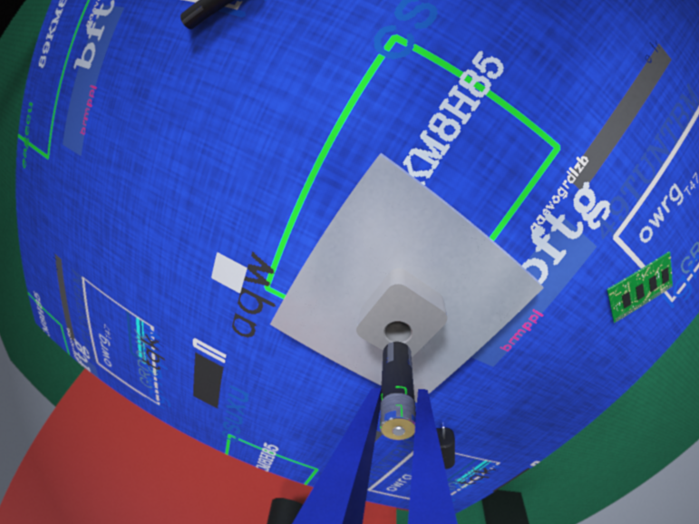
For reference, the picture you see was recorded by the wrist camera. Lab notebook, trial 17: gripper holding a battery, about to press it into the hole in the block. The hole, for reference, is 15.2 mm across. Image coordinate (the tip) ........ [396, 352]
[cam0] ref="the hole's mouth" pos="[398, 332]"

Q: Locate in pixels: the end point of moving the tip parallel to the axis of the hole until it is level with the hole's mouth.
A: [397, 326]

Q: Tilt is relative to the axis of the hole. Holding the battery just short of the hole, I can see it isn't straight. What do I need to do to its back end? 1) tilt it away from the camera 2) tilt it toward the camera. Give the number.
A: 1

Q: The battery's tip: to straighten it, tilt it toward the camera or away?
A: Toward, by 4.2°.

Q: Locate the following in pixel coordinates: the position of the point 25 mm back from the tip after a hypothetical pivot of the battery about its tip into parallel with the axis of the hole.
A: [396, 388]

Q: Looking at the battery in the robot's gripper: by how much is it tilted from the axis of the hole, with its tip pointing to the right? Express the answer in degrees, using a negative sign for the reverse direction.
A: -1.3

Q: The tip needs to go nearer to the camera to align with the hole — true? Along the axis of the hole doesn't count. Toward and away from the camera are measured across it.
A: no

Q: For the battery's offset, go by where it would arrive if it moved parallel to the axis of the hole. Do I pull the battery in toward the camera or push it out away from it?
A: Push it out away from the camera, 4.2 mm.

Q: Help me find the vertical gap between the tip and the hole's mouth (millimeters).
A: 22.1

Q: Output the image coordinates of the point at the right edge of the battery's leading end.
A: [411, 352]

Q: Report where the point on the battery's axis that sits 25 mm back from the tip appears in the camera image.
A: [397, 386]
